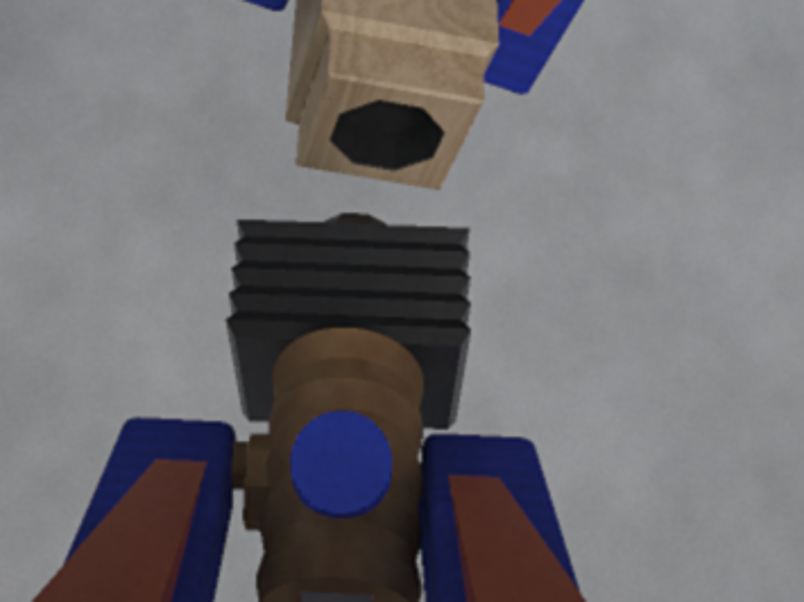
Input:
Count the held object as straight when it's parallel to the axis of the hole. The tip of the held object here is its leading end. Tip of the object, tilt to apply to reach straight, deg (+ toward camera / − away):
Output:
-6°
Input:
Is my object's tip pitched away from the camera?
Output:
No.
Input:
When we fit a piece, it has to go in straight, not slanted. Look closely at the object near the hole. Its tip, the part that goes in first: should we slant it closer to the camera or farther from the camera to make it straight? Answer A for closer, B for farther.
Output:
B
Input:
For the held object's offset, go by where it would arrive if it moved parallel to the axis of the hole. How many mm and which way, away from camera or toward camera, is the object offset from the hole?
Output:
5 mm toward the camera.
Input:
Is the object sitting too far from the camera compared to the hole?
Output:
No
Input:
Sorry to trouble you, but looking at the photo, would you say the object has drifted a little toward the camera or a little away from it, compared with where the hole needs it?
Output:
toward
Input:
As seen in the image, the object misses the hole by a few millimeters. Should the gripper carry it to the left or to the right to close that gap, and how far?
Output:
To the right, 3 mm
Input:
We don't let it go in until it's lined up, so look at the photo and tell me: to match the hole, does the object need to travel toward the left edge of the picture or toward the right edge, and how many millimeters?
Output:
Toward the right edge, 3 mm
